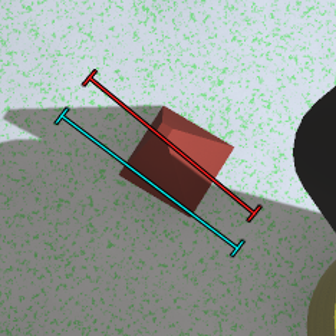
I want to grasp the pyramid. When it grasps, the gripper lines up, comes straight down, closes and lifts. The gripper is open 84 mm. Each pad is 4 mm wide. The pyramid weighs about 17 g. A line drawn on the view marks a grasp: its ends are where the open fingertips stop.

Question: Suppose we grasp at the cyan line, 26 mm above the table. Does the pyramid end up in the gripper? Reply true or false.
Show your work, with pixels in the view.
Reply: Open fingertips: (61, 115) and (237, 248)
Way in: clear.
Between the pads: nothing. They close 6 mm to the side of it.
Answer: false
